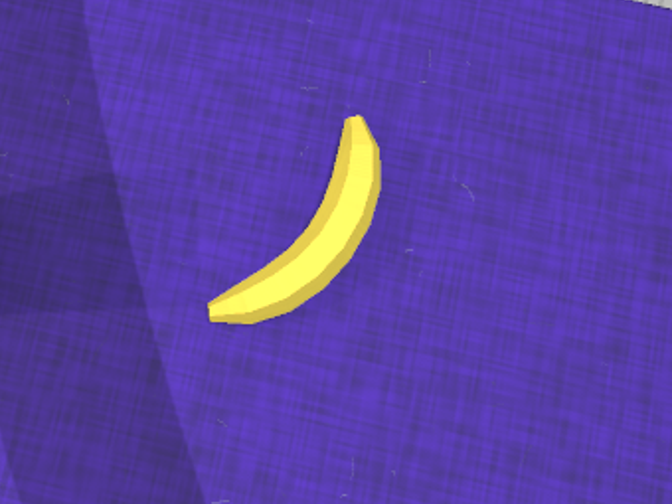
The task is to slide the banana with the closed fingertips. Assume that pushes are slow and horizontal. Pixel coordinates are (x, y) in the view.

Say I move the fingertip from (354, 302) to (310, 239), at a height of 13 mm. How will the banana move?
It slides, and turns clockwise by about 20° (seen from above).
